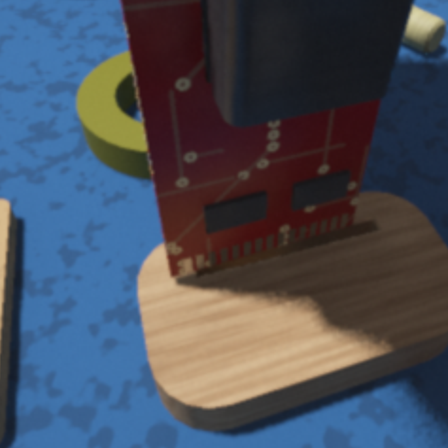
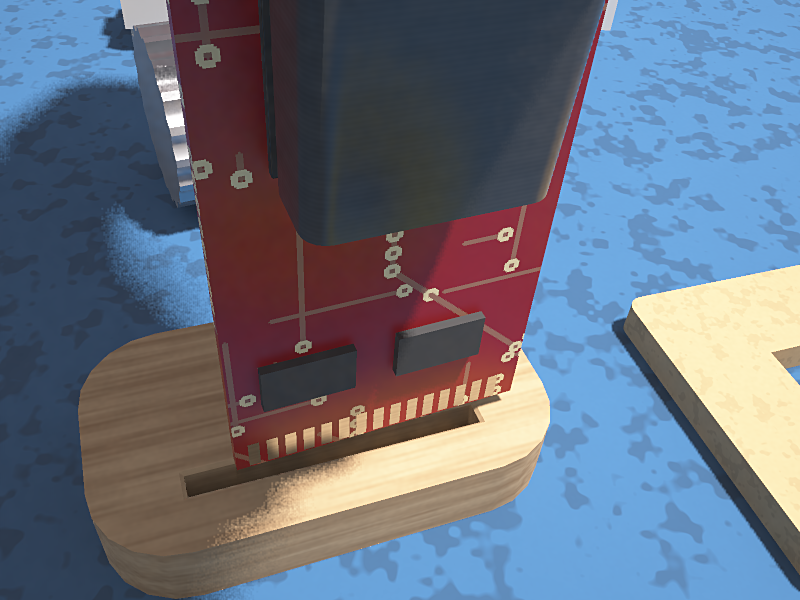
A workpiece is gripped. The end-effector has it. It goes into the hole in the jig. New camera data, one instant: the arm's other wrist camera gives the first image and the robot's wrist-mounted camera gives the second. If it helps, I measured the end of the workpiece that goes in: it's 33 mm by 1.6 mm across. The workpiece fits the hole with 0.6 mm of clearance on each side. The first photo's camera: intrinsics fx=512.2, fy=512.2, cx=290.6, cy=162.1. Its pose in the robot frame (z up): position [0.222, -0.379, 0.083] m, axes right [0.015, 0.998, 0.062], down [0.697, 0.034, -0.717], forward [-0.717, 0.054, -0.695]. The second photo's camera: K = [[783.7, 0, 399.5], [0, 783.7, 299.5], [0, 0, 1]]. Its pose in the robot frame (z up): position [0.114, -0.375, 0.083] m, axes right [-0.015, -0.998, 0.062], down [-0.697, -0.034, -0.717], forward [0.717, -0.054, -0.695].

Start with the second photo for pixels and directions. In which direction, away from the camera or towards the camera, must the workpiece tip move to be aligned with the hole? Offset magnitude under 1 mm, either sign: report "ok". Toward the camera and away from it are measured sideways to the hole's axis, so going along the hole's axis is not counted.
Towards
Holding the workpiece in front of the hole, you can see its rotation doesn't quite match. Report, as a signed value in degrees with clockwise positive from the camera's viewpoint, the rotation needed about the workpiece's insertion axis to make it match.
+3 degrees
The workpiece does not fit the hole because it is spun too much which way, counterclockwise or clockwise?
counterclockwise
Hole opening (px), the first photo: [290, 245]
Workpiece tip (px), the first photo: [265, 246]
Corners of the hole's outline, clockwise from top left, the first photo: [193, 262], [372, 218], [379, 229], [197, 275]
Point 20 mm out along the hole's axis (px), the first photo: [298, 165]
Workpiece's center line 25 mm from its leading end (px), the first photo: [270, 138]
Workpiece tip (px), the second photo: [379, 423]
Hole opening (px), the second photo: [338, 445]
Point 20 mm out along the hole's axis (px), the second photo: [340, 323]
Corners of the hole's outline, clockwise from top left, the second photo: [183, 474], [471, 402], [480, 420], [187, 495]
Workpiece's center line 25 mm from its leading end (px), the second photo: [390, 257]
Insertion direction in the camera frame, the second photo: [-0.06, 0.72, 0.69]
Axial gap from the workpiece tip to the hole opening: 1.8 mm
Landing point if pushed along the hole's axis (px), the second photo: [378, 433]
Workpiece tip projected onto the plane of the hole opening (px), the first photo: [265, 253]
